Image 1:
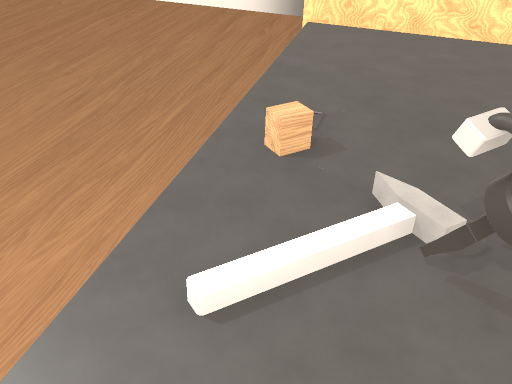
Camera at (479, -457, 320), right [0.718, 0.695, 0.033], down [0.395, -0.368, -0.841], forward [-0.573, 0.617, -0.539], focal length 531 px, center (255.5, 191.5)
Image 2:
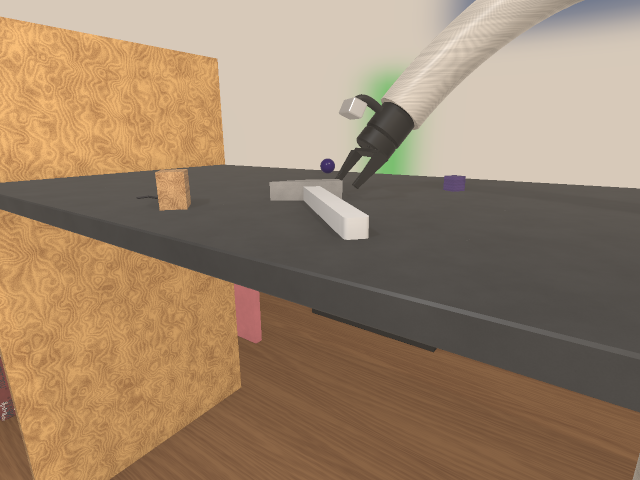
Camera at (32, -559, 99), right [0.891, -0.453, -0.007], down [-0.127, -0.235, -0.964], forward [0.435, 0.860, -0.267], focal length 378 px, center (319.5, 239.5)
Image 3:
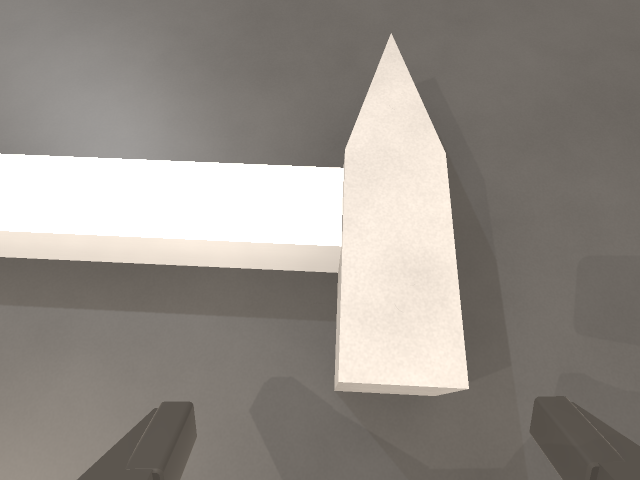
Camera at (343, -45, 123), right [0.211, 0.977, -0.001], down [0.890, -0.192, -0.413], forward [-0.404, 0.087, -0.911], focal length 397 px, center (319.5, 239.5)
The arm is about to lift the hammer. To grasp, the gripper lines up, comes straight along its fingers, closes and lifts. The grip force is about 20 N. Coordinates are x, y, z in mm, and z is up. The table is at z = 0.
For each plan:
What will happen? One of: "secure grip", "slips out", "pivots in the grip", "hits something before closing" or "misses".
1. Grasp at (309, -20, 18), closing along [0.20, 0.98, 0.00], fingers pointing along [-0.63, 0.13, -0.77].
secure grip
